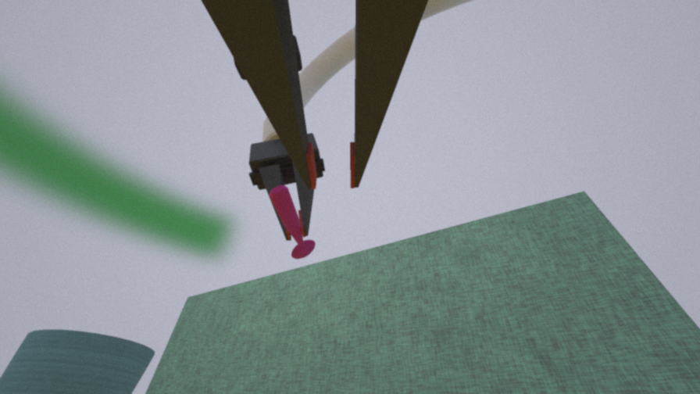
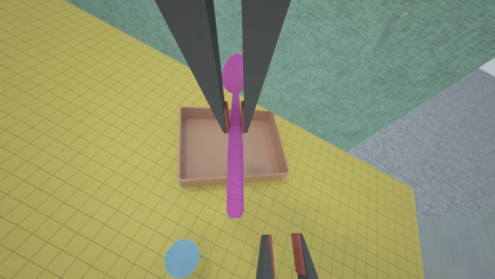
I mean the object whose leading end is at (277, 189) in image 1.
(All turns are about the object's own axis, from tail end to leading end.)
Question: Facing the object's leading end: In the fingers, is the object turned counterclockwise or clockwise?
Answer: Counterclockwise

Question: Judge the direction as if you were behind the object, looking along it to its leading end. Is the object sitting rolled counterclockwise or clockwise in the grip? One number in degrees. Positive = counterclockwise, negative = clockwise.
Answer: -18
